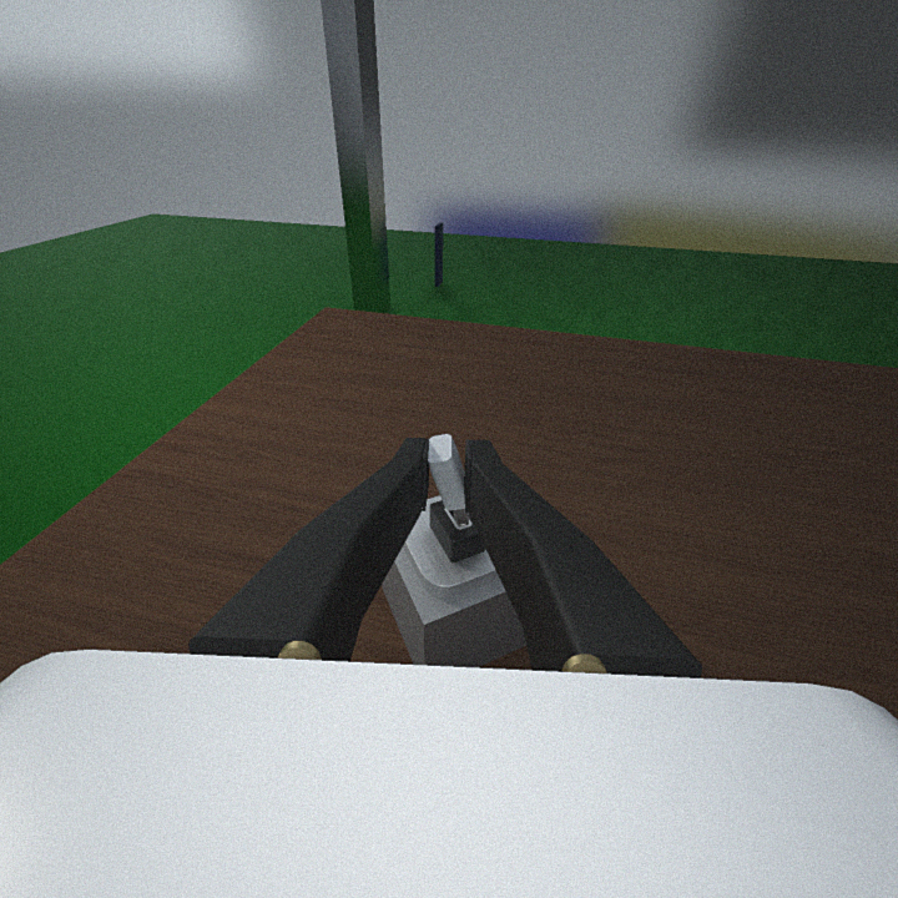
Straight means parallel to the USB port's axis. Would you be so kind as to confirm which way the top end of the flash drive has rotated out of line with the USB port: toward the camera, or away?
Toward

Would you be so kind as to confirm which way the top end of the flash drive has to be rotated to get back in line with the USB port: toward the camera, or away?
Away

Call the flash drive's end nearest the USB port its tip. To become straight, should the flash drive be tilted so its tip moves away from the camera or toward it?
It should be tilted so its tip moves toward the camera.

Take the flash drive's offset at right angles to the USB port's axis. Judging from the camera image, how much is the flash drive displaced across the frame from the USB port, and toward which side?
2 mm toward the right

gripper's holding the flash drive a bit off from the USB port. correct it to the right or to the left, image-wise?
to the left

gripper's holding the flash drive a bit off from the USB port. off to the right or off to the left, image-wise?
to the right

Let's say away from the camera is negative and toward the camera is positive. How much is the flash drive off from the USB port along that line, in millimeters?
+2 mm

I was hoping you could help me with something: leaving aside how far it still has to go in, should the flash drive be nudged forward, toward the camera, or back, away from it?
back

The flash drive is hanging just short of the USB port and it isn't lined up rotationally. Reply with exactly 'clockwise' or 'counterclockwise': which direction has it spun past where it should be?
clockwise

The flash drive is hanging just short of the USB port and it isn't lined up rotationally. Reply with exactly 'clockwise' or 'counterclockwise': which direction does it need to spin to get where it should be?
counterclockwise

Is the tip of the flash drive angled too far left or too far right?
Too far right
